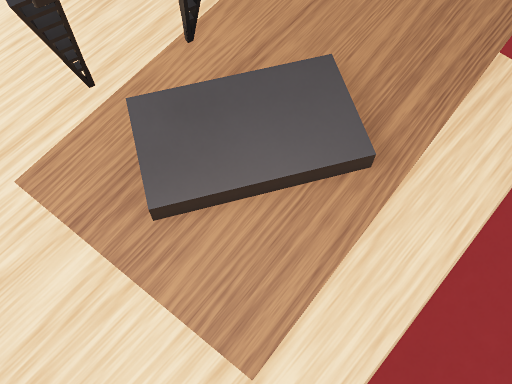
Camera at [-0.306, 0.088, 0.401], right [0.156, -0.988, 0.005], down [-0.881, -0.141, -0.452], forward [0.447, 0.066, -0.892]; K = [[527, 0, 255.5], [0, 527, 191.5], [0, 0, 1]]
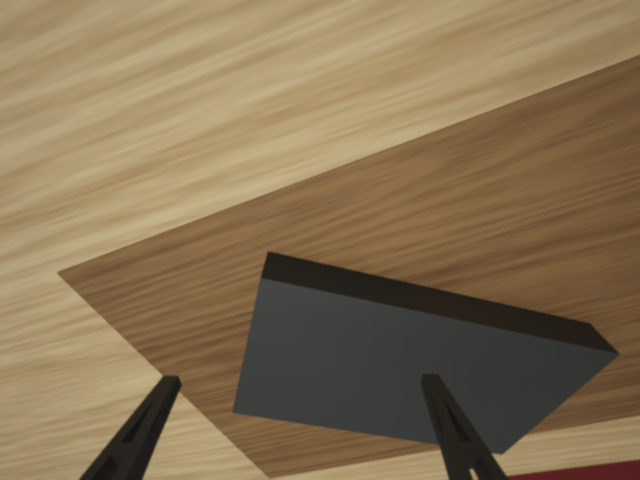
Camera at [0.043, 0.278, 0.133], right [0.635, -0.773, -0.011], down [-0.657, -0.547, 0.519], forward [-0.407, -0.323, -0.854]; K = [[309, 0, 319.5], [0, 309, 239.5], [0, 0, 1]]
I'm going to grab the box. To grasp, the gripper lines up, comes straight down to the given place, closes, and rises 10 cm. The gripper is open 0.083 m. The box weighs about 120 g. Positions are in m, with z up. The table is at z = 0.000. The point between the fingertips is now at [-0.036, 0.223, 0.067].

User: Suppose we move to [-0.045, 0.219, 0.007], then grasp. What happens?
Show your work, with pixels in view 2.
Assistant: Open fingertips: [224, 289] and [382, 287]
Their height above the table: 0.007 m
Way in: a finger hits the box at [387, 304].
Answer: A finger hits the box on the way in.

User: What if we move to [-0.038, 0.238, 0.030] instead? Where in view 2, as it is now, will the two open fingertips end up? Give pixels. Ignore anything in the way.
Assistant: [180, 293] and [370, 290]

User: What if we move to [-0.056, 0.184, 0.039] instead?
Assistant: [257, 379] and [428, 378]

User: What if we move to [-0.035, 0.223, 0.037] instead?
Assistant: [208, 317] and [403, 315]

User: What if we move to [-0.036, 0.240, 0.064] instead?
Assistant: [139, 352] and [386, 350]
